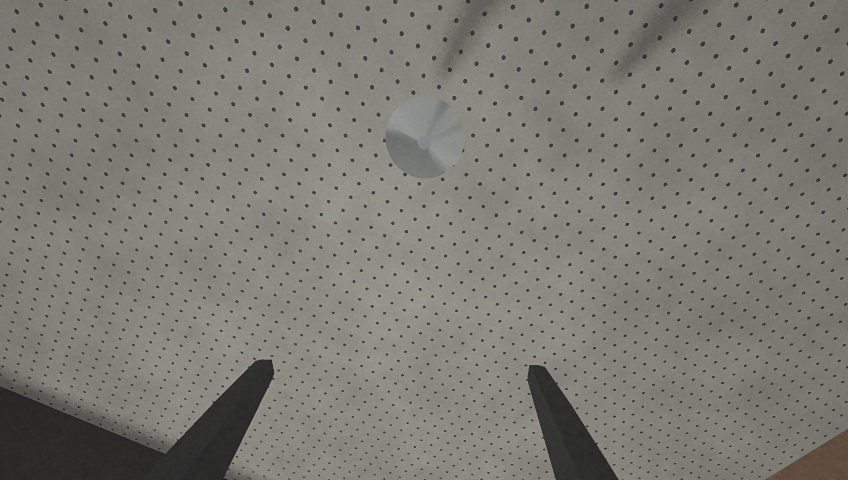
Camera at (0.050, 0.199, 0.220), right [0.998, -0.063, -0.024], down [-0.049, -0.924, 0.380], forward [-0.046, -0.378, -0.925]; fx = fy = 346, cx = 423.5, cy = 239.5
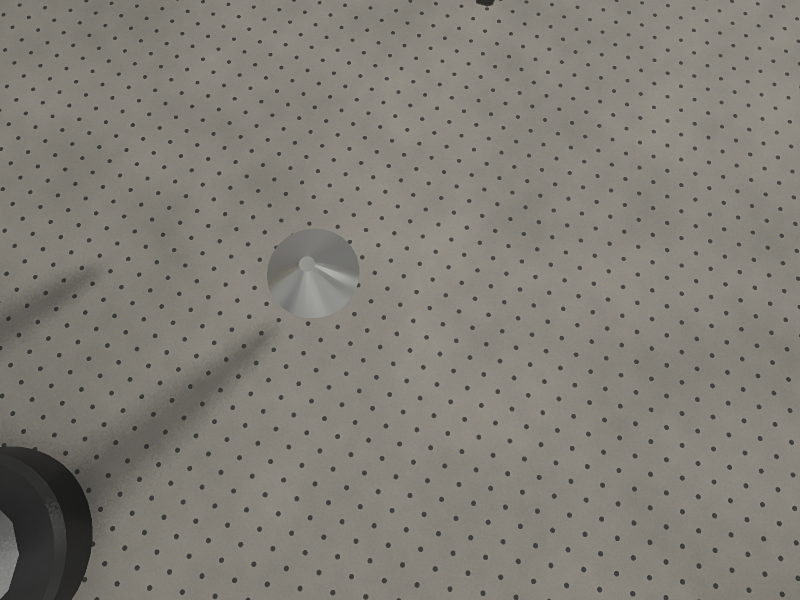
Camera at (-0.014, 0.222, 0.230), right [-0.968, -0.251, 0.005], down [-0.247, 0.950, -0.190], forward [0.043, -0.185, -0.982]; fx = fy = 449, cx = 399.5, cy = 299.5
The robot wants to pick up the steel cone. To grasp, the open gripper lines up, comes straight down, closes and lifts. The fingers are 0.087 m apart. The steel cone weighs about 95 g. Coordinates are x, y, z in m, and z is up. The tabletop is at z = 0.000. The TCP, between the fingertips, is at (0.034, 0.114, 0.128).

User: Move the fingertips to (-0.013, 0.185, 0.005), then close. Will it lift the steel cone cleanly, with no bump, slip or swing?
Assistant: No.

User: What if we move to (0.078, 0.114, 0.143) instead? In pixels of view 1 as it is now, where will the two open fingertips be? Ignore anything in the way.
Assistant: (394, 397) and (692, 404)

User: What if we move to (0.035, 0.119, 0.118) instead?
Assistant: (285, 335) and (525, 340)

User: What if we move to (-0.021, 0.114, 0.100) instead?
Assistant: (174, 322) and (378, 326)

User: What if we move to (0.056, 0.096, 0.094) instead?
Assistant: (362, 342) and (556, 345)

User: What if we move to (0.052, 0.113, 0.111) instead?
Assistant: (339, 335) and (564, 340)

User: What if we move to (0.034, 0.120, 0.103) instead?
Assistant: (296, 309) and (512, 312)

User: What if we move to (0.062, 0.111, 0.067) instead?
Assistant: (381, 282) and (554, 285)

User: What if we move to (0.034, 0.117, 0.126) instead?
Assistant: (273, 354) and (527, 359)
